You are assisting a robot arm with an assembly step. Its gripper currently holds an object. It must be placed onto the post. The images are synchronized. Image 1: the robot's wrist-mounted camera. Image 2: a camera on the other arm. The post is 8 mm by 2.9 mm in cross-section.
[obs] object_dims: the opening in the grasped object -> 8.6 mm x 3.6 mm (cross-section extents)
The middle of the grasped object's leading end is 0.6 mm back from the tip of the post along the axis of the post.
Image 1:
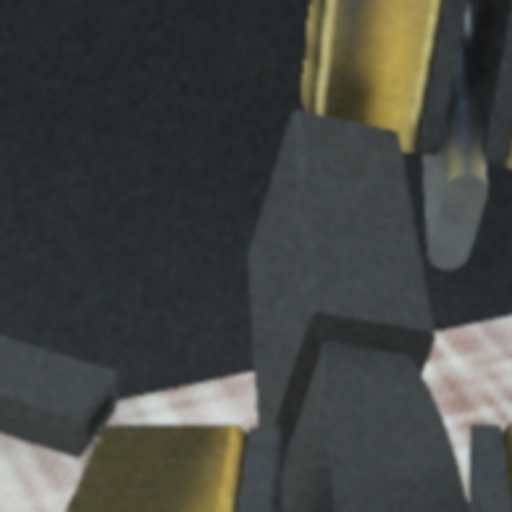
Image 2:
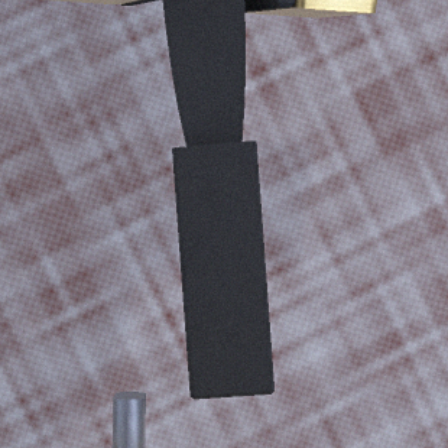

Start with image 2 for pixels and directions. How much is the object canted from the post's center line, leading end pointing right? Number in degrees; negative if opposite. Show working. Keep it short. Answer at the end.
Leading end at (232, 392)
30 mm back along its center line: (209, 75)
If it were straight, that would be at (237, 73)
The difference has a component of 28.1 px left
At about 10.65 px/mm, that's 28.1 / 10.65 = 2.6 mm
Its rear end leans asin(2.6 / 30) = 5° that way, so its leading end points right
=> 5
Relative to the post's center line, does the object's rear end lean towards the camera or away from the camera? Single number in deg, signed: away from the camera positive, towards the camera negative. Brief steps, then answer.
If it were straight, the object would be seen about 85° from end-on
It's seen about 86° from end-on
Its rear end leans 86 - 85 = 1° away from the camera, so its leading end points towards the camera
=> 1
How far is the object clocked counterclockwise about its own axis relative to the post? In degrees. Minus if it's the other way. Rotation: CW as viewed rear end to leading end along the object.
-3
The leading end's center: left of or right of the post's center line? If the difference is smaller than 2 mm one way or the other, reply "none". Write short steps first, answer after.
Leading end at (232, 392), post at (129, 395)
Gap along the axis ≈ 0.6 mm
Pushed straight on, it lands at (232, 397)
Its miss has a component of 102.6 px right
Scale that way ≈ 10.53 px/mm
Offset = 102.6 / 10.53 = 9.7 mm
=> right
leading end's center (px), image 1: (322, 194)
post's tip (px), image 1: (457, 222)
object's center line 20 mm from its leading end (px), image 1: (343, 378)
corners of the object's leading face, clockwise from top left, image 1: (292, 106), (400, 128), (350, 276), (246, 257)
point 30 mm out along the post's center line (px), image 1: (478, 504)
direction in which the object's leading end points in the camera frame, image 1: [-0.12, -0.55, 0.83]
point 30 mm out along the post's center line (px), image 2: (134, 79)
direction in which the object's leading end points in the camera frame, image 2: [0.07, 1.00, 0.00]
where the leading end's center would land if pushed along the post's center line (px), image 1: (322, 190)
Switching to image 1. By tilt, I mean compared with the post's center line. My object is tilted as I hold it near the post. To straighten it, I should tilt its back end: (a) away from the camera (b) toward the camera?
b
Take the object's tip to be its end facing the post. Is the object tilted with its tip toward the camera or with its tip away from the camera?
It's tilted 2° with its tip toward the camera.
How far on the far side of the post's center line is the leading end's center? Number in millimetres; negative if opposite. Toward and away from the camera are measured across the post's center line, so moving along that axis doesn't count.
-2.9
